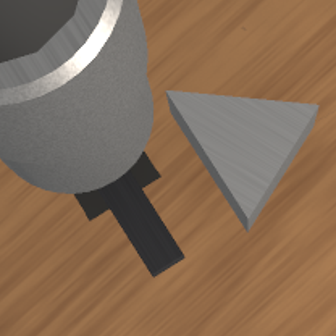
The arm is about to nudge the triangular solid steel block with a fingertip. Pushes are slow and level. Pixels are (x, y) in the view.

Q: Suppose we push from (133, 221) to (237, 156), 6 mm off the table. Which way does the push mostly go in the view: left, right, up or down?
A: right

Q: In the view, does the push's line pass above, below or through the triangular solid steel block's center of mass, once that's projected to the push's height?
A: Through it

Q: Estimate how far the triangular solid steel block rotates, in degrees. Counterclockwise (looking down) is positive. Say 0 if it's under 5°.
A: 0
